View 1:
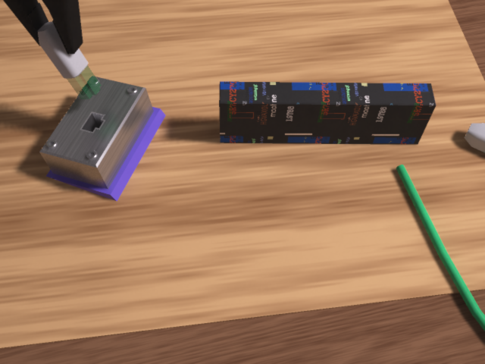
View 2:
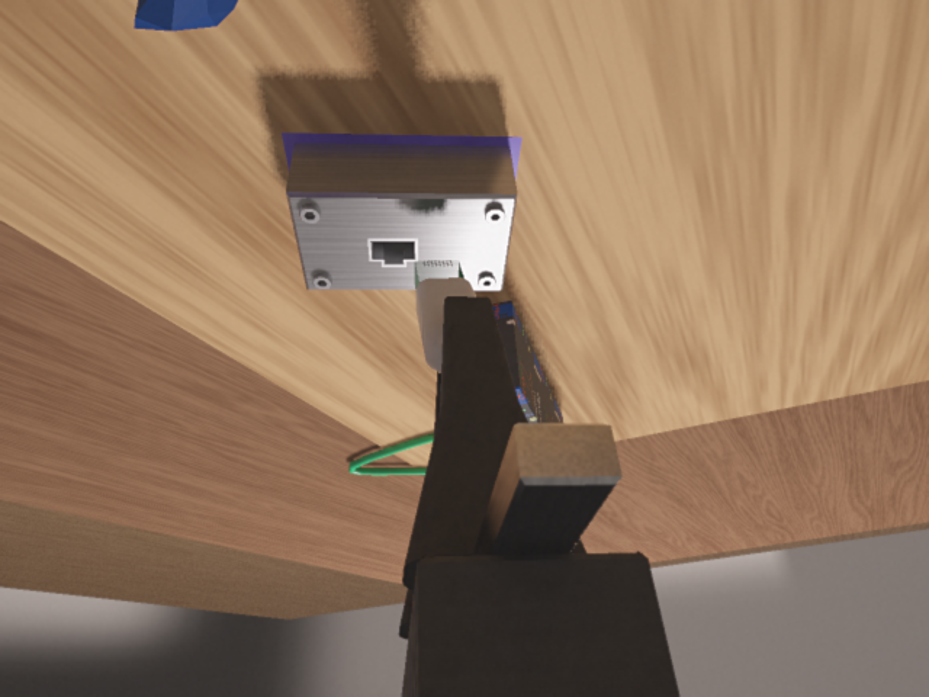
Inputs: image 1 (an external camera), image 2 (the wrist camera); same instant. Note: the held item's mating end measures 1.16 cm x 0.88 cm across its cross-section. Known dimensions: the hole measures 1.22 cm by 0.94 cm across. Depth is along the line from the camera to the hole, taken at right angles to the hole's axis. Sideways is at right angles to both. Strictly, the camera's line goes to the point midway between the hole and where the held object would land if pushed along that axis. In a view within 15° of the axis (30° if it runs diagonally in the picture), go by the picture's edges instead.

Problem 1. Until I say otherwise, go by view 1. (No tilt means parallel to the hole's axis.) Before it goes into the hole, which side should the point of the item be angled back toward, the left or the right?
It should be angled back toward the left.

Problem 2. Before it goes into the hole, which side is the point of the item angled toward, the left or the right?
It's angled toward the right.

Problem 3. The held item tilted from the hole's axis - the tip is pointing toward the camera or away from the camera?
Toward

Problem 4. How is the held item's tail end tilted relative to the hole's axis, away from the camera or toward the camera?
Away

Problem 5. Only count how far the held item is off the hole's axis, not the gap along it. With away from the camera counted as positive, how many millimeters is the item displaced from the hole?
10.2 mm

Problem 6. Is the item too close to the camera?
No.

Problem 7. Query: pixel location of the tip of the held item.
[91, 92]

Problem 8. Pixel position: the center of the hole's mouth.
[92, 122]

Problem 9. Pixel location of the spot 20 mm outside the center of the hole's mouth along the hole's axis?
[80, 97]

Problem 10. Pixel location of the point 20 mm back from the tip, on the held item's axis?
[71, 63]

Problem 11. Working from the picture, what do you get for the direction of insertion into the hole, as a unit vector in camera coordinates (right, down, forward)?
[0.10, 0.56, 0.82]

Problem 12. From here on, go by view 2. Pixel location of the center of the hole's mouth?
[393, 250]

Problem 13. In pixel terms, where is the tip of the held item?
[436, 271]

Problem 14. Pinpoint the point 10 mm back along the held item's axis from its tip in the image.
[441, 288]

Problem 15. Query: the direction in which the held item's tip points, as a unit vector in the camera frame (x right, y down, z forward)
[-0.16, -0.54, 0.82]

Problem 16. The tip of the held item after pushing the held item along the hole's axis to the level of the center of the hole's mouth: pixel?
[435, 242]

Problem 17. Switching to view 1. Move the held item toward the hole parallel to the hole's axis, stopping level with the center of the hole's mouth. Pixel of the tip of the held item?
[97, 105]

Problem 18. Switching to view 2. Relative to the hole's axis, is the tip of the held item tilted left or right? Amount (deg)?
5 degrees left

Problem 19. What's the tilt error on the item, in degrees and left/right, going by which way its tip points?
5° left

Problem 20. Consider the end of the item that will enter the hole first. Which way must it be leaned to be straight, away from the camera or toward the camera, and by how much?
Toward the camera, 20°
